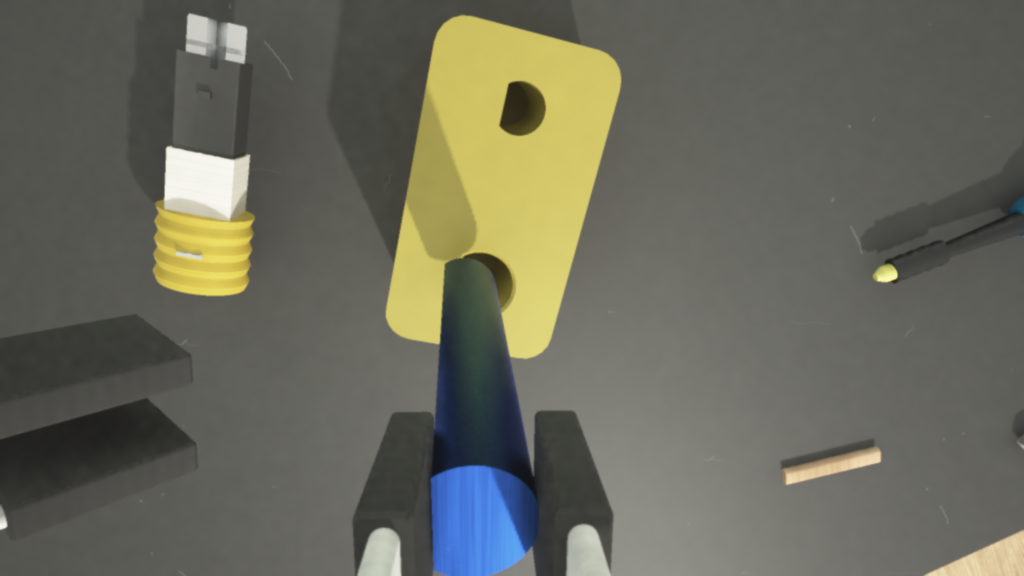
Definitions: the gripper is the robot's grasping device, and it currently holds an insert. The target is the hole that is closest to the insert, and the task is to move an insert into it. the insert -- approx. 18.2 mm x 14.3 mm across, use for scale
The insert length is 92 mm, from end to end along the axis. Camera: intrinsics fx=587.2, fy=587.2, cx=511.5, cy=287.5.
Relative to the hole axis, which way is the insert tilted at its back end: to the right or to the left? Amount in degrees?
0°
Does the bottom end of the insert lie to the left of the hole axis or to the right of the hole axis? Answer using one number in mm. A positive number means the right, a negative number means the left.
-4.4
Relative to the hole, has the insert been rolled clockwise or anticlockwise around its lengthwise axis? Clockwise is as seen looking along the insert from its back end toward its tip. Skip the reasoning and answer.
anticlockwise
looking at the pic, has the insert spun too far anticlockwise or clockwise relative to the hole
anticlockwise
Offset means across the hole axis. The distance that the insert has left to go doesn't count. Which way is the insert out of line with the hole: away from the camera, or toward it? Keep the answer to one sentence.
It is out of line toward the camera.
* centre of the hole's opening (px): (478, 286)
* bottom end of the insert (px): (463, 289)
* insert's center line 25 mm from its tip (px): (465, 323)
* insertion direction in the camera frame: [-0.09, -0.33, 0.94]
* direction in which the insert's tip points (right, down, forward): [-0.09, -0.33, 0.94]
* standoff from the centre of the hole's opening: 10.7 mm
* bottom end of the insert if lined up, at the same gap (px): (480, 298)
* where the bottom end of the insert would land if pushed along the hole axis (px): (463, 276)
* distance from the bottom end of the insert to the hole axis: 5.5 mm
